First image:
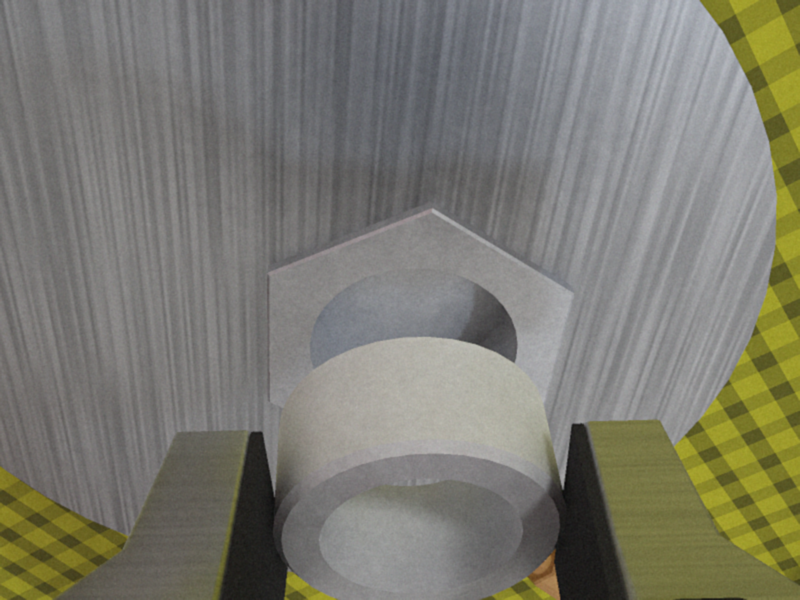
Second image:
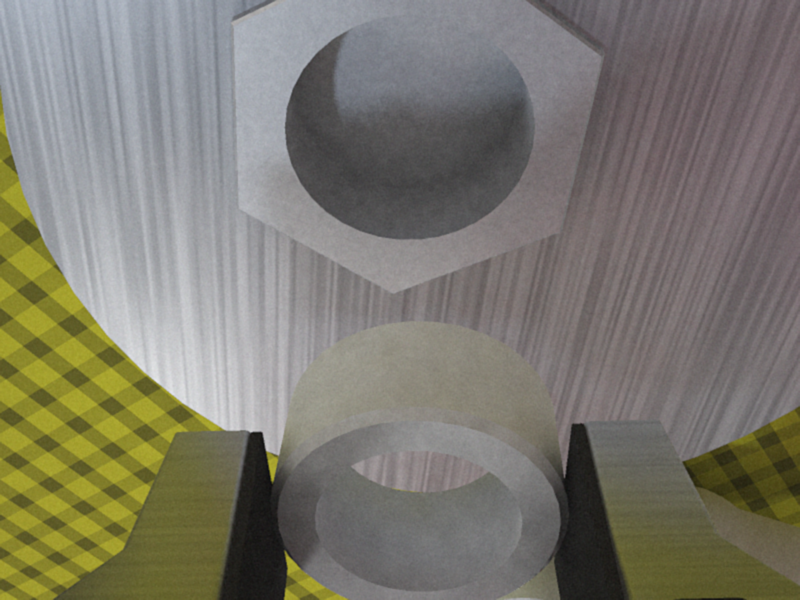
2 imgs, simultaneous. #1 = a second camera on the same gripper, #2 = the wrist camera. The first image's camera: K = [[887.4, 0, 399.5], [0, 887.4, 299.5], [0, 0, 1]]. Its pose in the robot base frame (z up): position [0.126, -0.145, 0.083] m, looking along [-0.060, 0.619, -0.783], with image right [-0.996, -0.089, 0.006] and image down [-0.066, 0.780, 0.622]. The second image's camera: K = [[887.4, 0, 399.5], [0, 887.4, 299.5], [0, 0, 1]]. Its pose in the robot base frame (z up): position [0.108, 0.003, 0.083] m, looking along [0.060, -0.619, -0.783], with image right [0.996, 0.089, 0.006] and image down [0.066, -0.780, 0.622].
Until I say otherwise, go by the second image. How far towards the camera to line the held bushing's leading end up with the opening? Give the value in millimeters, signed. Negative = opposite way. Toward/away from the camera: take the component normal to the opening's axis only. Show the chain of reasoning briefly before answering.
The second image: leading end at [421, 428], opening at [409, 137]
The first image: leading end at [412, 431], opening at [413, 351]
Let g be the gap along the axis, d the offset away from the second image's camera, and s the offset to the right in the second image
s ≈ 0.2 mm
In the second image it looks 32.6 mm out along the axis: 0.47 g + 0.88 d = 32.6
In the first image it looks 9.0 mm out along the axis: 0.67 g - 0.75 d = 9.0
Solving: g = 34.4 mm, d = 18.7 mm
Answer: 18.7

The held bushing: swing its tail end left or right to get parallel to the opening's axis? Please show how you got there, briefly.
Leading end at [421, 428]
10 mm back along its center line: [419, 494]
If it were straight, that would be at [423, 498]
The difference has a component of 4.2 px left
At about 9.57 px/mm, that's 4.2 / 9.57 = 0.4 mm
Its tail end leans asin(0.4 / 10) = 2° that way, so its leading end points right
Answer: Right

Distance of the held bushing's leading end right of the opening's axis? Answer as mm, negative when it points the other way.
0.2

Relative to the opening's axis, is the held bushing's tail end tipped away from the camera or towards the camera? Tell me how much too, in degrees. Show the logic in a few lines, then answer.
Leading end at [421, 428]
10 mm back along its center line: [419, 494]
If it were straight, that would be at [423, 498]
The difference has a component of 4.2 px towards the camera
At about 6.17 px/mm, that's 4.2 / 6.17 = 0.7 mm
Its tail end leans asin(0.7 / 10) = 4° that way, so its leading end points away from the camera
Answer: Towards, 4 deg
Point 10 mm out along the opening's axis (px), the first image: [414, 396]
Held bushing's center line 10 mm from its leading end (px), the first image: [418, 505]
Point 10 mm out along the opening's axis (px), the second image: [411, 176]
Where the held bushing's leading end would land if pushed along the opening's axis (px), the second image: [415, 252]
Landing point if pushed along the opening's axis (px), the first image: [408, 255]

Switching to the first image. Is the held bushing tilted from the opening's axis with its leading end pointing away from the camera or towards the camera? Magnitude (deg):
Towards, 4 deg

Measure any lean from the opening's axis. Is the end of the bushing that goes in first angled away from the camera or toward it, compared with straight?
toward
